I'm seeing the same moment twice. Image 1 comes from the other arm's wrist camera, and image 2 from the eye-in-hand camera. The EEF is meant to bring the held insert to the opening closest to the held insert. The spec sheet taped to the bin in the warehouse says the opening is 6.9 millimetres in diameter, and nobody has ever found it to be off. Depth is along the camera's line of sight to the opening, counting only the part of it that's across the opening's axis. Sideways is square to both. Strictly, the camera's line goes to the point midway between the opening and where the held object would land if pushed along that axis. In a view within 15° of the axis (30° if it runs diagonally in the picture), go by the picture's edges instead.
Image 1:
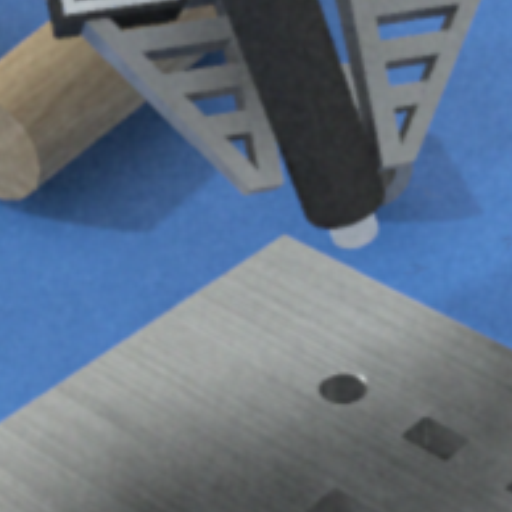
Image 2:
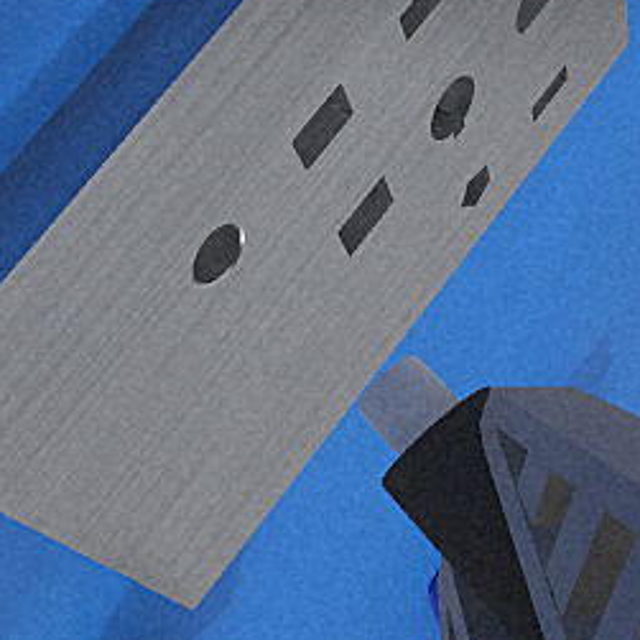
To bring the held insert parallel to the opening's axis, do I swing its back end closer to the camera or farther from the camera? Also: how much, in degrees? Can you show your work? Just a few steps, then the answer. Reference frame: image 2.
If it were straight, the held insert would be seen about 69° from end-on
It's seen about 79° from end-on
Its back end leans 79 - 69 = 10° farther from the camera, so its tip points closer to the camera
Answer: 10° closer
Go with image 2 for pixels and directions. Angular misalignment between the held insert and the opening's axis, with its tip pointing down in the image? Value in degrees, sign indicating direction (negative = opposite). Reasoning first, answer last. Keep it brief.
Tip at (385, 381)
10 mm back along its center line: (476, 479)
If it were straight, that would be at (492, 455)
The difference has a component of 29.9 px down in the image
At about 13.06 px/mm, that's 29.9 / 13.06 = 2.3 mm
Its back end leans asin(2.3 / 10) = 13° that way, so its tip points up in the image
Answer: -13
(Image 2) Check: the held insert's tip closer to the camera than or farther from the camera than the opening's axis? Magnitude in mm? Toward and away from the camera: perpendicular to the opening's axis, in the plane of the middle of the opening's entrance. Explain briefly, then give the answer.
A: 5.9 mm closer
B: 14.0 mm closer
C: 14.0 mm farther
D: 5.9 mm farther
Image 2: tip at (385, 381), opening at (218, 255)
Image 1: tip at (356, 234), opening at (342, 387)
Let g be the gap along the axis, d the offset away from image 2's camera, and s the offset downward in image 2
s ≈ 0.9 mm
In image 2 it looks 17.0 mm out along the axis: 0.85 g + 0.52 d = 17.0
In image 1 it looks 21.5 mm out along the axis: 0.76 g - 0.55 d + 0.34 s = 21.5
Solving: g = 23.6 mm, d = -5.9 mm
Answer: A
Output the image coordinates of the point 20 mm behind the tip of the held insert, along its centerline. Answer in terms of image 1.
(314, 118)
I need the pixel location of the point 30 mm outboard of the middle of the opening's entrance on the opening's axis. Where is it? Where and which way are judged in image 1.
(339, 219)
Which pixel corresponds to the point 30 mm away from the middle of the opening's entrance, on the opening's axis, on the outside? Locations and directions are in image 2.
(477, 430)
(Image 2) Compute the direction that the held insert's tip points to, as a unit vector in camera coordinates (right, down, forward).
[-0.57, -0.65, 0.50]
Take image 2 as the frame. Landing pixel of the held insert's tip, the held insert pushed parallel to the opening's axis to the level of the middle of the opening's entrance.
(186, 245)
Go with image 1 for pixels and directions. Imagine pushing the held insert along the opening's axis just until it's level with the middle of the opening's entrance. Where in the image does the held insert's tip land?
(357, 363)
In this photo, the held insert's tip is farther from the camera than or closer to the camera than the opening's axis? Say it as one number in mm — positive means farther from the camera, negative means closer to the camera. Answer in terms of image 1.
+5.5
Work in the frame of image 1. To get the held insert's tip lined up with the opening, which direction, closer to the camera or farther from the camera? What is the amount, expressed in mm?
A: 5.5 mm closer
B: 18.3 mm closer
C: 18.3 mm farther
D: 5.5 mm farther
A
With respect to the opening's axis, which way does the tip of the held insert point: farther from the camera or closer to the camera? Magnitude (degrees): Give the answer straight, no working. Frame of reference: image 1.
1° farther
